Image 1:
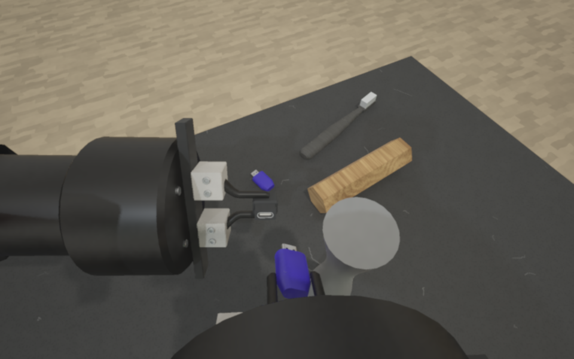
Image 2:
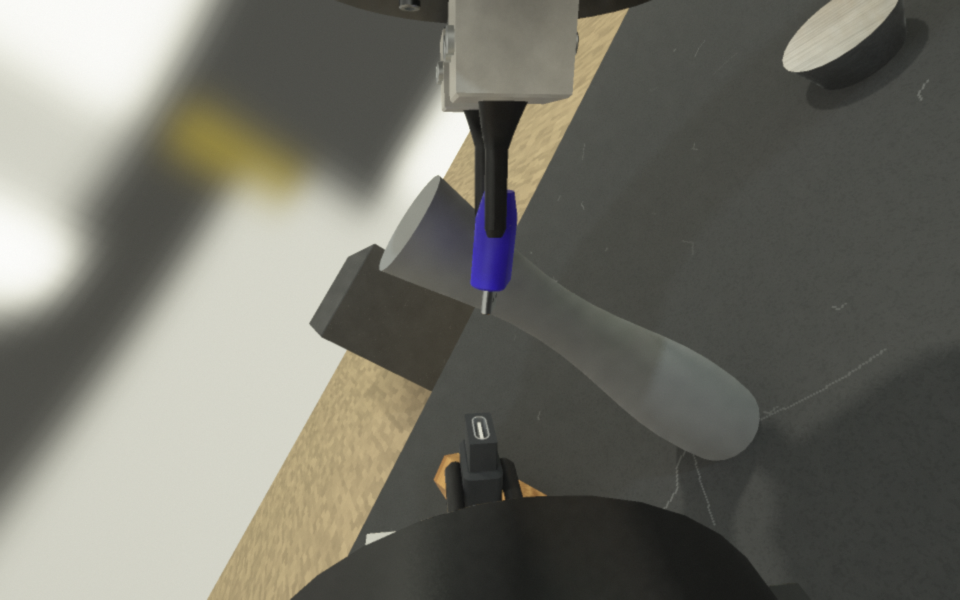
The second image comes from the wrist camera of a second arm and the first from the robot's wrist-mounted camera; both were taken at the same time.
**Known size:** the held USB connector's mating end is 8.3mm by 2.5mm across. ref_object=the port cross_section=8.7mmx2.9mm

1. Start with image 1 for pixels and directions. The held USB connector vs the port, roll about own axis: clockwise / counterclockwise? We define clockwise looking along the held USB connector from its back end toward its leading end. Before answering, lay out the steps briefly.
Across its leading end, its midline runs from (281, 244) to (296, 248)
Matched to the port, that would run from (280, 246) to (296, 246)
So it's rolled about 20° clockwise
Answer: Clockwise
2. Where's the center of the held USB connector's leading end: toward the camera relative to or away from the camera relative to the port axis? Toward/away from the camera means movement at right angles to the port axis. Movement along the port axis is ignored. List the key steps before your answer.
Image 1: leading end at (288, 246), port at (265, 215)
Image 2: leading end at (488, 309), port at (480, 427)
Let g be the gap along the axis, d the offset away from image 1's camera, and s the offset to the right in image 1
s ≈ 11.4 mm
In image 1 it looks 16.0 mm out along the axis: 0.5 g + 0.87 d - 0.06 s = 16.0
In image 2 it looks 28.4 mm out along the axis: 0.82 g + 0.12 d + 0.57 s = 28.4
Solving: g = 26.1 mm, d = 4.2 mm
Answer: Away
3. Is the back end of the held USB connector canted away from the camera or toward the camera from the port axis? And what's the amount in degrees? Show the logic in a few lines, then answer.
If it were straight, the held USB connector would be seen about 37° from end-on
It's seen about 41° from end-on
Its back end leans 41 - 37 = 4° away from the camera, so its leading end points toward the camera
Answer: Away, 4°
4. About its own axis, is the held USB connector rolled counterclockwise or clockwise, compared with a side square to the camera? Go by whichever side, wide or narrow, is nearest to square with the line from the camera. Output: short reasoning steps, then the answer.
Across its leading end, its midline runs from (281, 244) to (296, 248)
Square to the camera, that would run from (280, 247) to (296, 245)
So it's rolled about 28° clockwise
Answer: Clockwise
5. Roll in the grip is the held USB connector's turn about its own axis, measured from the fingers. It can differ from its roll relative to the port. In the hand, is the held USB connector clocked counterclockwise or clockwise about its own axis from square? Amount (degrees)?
Clockwise, 20°
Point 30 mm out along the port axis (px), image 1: (265, 246)
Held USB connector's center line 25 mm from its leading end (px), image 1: (294, 286)
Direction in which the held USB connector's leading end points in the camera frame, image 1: [-0.09, -0.45, 0.89]
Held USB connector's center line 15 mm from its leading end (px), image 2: (494, 251)
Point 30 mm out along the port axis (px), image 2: (481, 313)
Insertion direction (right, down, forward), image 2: [-0.01, 0.94, 0.34]
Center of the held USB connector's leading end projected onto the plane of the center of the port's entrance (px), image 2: (487, 400)
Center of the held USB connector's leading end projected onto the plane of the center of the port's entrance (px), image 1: (285, 219)
